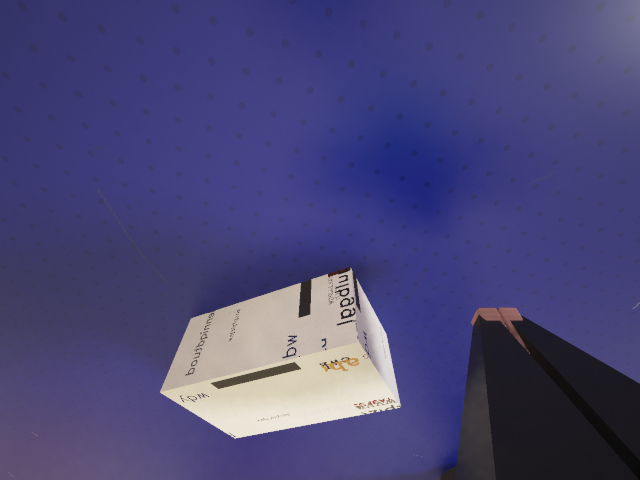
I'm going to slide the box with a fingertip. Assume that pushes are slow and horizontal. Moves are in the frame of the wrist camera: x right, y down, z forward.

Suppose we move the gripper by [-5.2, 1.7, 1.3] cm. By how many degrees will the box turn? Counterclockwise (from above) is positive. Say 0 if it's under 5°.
11

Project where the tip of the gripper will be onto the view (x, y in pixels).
[325, 352]

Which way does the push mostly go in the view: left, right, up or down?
left

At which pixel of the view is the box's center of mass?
[287, 359]

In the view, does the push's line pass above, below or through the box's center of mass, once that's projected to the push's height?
Above it

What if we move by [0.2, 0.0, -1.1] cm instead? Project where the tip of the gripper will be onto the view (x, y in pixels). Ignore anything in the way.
[523, 324]

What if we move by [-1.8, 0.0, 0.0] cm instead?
[435, 314]
